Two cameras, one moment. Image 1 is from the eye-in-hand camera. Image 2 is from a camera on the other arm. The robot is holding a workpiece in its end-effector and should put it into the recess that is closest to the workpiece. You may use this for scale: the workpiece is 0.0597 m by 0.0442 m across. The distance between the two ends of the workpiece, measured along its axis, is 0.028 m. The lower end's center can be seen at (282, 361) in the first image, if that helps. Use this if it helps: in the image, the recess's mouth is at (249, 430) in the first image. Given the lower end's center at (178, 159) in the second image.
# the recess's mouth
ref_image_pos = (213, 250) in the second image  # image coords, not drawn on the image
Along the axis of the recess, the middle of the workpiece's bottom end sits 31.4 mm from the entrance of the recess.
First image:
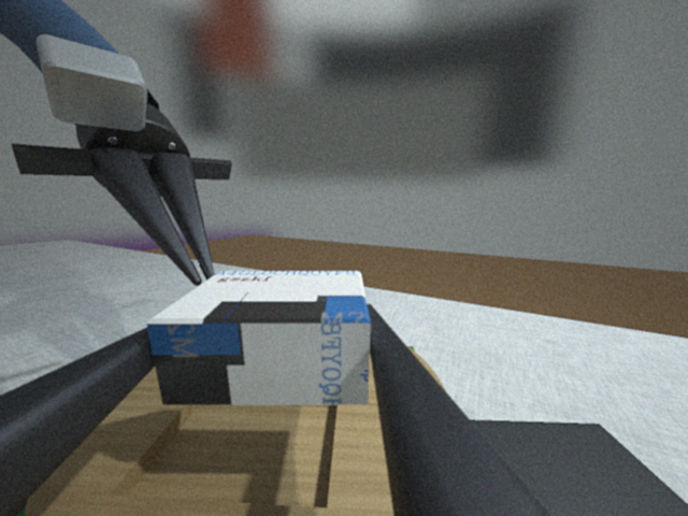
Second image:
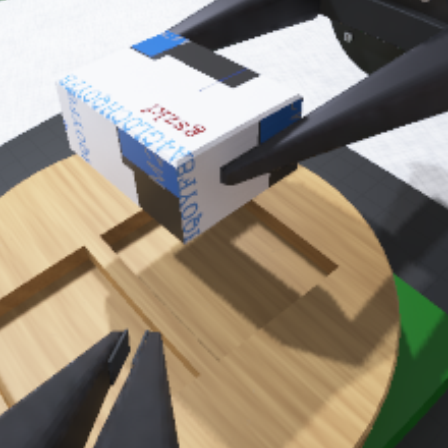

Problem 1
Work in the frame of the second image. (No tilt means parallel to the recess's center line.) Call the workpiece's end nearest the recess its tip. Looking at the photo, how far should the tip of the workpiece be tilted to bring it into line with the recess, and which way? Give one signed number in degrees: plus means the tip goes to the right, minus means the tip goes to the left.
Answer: 2°
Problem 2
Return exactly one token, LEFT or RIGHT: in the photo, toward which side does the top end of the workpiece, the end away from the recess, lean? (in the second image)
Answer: RIGHT
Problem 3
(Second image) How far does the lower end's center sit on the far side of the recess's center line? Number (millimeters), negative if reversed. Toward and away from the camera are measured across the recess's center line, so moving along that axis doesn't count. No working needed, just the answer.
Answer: 12.3
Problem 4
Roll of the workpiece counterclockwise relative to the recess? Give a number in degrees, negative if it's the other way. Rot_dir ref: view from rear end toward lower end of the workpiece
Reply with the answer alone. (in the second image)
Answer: 3
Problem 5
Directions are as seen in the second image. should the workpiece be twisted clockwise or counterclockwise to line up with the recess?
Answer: clockwise
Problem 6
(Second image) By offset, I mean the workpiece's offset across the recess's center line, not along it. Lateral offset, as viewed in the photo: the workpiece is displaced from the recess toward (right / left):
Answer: Left
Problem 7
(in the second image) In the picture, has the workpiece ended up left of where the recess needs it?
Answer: Yes
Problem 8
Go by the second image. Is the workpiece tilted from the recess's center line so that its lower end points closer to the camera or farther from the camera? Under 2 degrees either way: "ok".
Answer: ok
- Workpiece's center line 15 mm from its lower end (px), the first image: (279, 324)
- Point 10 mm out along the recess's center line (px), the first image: (247, 409)
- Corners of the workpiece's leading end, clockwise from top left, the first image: (227, 332), (357, 332), (364, 405), (168, 405)
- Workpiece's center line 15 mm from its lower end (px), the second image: (174, 120)
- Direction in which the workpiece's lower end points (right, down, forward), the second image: [-0.01, 0.67, 0.74]
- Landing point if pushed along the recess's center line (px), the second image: (189, 227)
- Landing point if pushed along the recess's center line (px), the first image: (285, 433)
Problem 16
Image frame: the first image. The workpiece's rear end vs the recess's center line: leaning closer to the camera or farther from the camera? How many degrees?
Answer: 2 degrees closer
